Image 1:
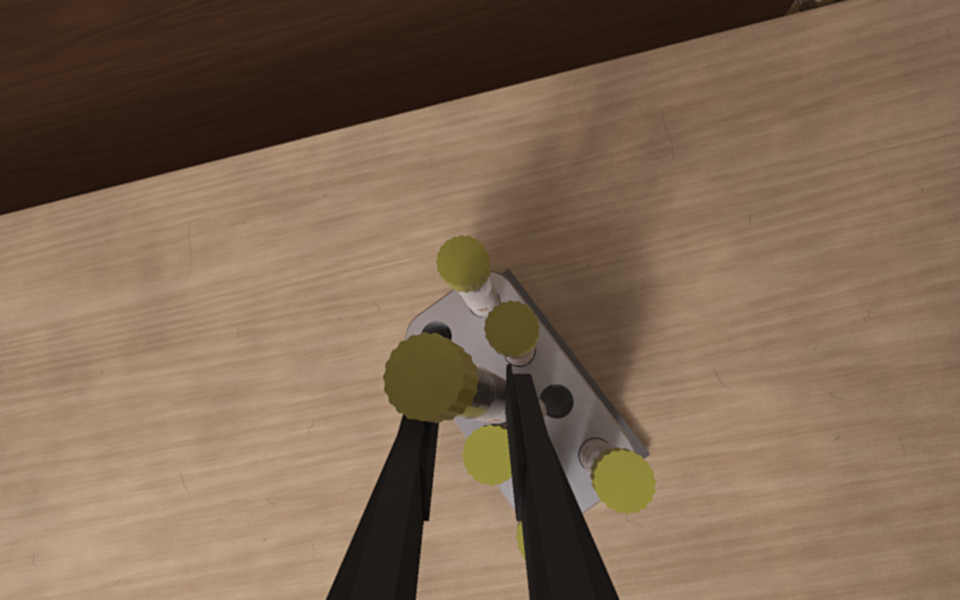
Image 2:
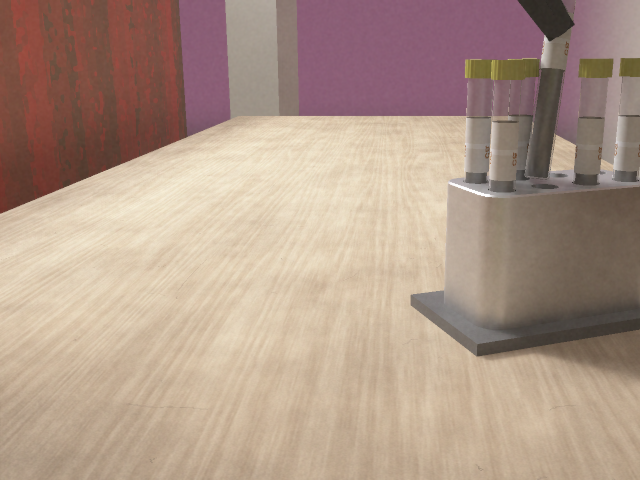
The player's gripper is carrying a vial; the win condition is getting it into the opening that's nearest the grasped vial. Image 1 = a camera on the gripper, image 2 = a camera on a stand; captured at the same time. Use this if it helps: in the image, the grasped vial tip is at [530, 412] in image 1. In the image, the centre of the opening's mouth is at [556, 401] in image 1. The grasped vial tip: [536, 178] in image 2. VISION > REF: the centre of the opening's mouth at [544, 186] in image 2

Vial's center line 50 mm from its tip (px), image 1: [497, 400]
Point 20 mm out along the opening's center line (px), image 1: [558, 401]
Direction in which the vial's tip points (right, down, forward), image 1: [0.28, 0.27, 0.92]
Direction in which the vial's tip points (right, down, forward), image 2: [-0.11, 0.99, 0.13]
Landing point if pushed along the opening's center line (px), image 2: [536, 182]
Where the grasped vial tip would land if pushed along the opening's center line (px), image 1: [530, 411]
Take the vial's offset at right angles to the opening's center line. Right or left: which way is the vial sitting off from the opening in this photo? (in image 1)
left
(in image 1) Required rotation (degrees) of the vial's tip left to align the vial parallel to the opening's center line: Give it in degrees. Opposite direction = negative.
9
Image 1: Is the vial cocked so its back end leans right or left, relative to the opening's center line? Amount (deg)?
Left, 9°
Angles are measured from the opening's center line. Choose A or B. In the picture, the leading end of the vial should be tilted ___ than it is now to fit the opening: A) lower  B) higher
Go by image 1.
B
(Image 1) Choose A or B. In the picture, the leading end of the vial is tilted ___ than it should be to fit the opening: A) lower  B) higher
A
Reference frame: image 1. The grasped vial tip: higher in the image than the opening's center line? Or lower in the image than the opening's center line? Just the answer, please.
Lower
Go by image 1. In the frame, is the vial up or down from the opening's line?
It's down from the line in the frame.
